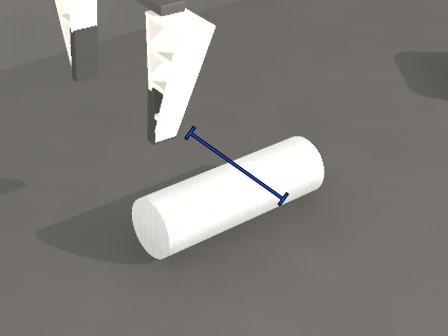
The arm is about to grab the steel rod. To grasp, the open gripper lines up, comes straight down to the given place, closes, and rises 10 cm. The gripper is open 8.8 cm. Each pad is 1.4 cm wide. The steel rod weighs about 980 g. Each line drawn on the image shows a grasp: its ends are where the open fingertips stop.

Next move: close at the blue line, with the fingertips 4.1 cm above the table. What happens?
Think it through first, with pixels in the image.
Open fingertips: (190, 133) and (283, 199)
Way in: clear.
Between the pads: nothing. They close 0.4 cm short of it.
Answer: The fingers miss it, and close on air.
